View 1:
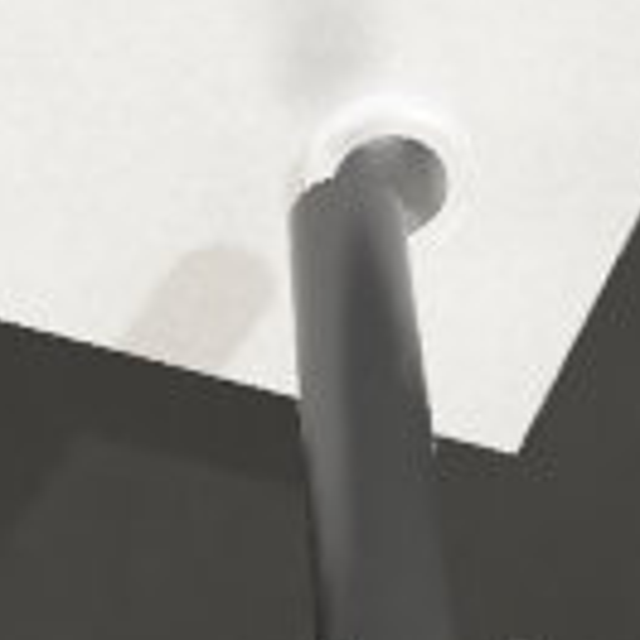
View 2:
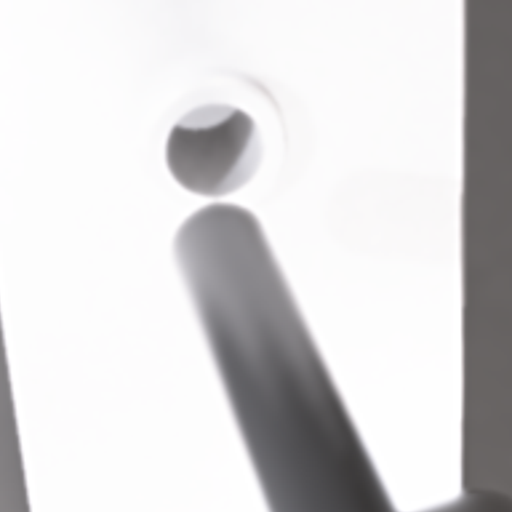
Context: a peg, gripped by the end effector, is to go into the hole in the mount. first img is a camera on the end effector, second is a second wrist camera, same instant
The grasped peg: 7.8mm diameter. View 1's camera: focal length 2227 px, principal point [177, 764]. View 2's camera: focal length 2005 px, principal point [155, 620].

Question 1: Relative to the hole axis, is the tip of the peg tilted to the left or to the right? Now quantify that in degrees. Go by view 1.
0.8° right

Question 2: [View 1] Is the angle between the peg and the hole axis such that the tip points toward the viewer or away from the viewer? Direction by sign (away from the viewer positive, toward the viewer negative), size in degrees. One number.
-4.8

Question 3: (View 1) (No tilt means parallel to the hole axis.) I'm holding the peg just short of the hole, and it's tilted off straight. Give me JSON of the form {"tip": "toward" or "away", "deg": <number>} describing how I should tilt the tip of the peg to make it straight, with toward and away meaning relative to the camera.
{"tip": "away", "deg": 4.8}

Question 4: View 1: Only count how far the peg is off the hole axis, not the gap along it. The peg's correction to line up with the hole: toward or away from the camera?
Away

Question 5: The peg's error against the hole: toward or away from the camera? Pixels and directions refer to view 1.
Toward
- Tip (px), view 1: [345, 225]
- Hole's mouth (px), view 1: [389, 188]
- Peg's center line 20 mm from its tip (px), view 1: [365, 421]
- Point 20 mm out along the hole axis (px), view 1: [414, 348]
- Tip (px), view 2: [219, 248]
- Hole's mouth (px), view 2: [214, 151]
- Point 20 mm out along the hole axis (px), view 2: [244, 271]
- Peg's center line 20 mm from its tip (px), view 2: [272, 374]
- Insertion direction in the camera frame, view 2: [-0.08, -0.61, 0.79]
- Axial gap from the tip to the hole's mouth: 8.4 mm
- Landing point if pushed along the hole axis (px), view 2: [208, 200]
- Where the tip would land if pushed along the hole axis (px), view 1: [338, 162]
